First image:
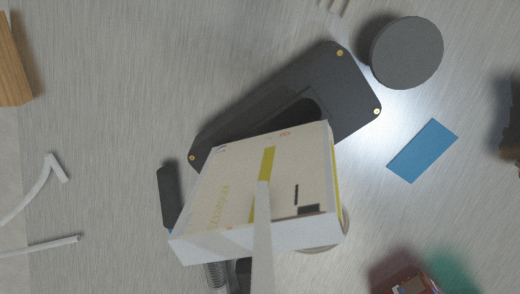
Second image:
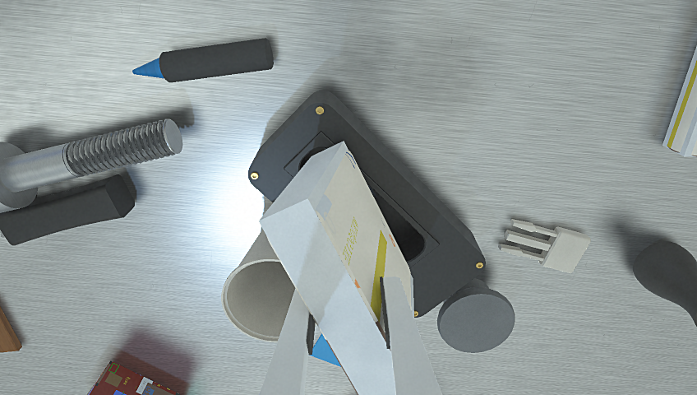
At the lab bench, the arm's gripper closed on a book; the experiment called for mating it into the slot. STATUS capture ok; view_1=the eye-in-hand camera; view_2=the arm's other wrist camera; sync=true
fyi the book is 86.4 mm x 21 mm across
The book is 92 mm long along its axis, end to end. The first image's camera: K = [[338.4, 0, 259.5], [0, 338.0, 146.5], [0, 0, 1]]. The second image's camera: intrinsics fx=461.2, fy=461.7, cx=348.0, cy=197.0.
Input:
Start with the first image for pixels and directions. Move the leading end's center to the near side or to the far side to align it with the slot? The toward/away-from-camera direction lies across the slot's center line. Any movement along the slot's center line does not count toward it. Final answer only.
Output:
Near side
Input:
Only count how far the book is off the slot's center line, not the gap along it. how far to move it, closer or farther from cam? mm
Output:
closer, 1 mm
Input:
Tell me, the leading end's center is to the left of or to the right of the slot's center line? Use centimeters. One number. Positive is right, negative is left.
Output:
0.3
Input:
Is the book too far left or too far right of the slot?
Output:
right
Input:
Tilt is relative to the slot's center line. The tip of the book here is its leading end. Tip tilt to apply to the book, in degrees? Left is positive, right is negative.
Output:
+7.7°
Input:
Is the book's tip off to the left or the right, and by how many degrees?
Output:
The right, 7.7°
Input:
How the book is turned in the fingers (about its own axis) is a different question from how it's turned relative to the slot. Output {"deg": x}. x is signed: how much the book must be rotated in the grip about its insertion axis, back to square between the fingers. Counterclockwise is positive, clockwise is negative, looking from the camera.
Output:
{"deg": -21.0}
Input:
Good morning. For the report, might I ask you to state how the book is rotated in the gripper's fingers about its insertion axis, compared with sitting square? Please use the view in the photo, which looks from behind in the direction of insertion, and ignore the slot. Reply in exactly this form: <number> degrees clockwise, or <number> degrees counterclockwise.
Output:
21.0 degrees counterclockwise
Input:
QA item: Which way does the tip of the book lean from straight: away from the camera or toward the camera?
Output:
The tip leans 5.2° toward the camera.
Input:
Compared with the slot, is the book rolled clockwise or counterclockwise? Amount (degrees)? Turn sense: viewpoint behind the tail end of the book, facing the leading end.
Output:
17.6 degrees clockwise
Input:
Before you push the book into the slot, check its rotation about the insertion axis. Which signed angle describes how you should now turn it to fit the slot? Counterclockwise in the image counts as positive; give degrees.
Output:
+17.6°
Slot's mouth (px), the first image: [267, 139]
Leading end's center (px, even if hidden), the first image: [271, 145]
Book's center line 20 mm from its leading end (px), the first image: [269, 160]
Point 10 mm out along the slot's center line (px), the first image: [267, 145]
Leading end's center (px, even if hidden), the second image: [364, 220]
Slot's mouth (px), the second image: [364, 208]
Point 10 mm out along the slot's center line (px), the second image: [365, 216]
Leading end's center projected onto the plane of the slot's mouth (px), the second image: [363, 213]
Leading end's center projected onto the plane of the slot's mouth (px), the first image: [271, 140]
